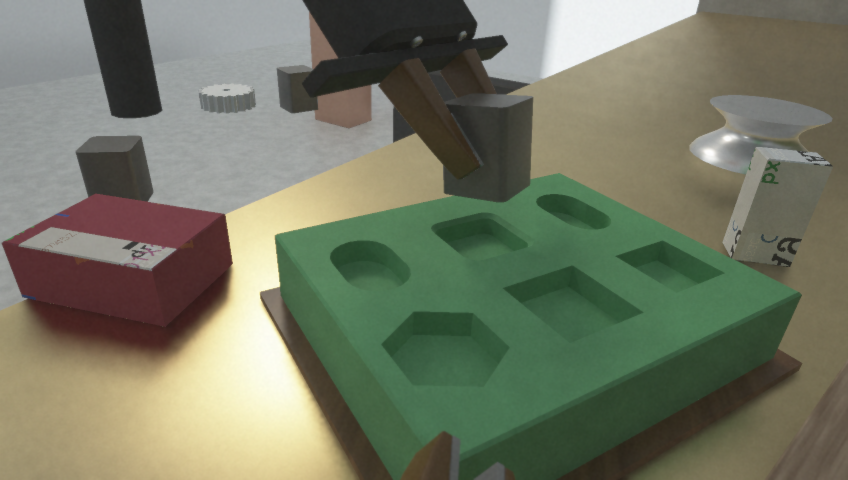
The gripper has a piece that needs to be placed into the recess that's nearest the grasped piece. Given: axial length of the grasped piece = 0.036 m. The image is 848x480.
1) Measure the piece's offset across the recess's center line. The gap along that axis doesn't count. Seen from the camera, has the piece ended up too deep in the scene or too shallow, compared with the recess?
Too deep
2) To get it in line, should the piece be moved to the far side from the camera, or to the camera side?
To the camera side, 2.2 mm.
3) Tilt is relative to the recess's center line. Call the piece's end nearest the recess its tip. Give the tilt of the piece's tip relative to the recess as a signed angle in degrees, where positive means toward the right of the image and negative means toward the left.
+5°
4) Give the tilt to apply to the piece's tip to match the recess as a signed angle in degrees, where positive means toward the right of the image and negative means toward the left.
-5°
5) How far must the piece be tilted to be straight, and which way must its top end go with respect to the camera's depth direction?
5 degrees, top end toward the camera
